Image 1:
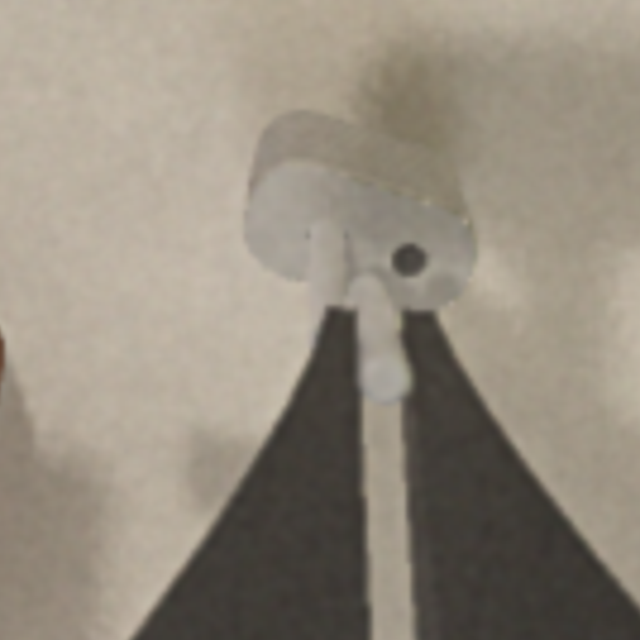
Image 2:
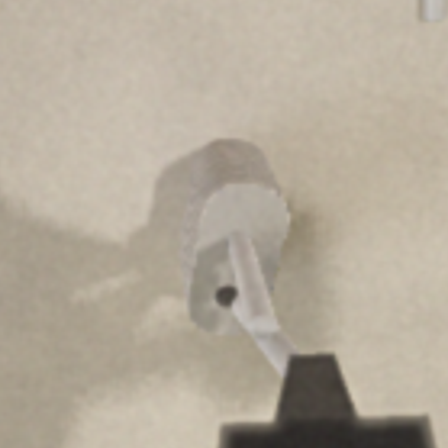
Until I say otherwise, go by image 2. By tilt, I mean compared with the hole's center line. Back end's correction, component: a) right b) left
b

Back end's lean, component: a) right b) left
a

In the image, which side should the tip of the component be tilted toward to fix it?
Right

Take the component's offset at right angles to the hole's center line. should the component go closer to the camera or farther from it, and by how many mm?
farther from the camera, 6 mm

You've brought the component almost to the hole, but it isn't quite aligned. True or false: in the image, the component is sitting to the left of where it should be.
False

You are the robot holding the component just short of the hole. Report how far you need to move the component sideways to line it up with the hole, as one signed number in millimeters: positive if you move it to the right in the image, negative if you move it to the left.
-3 mm
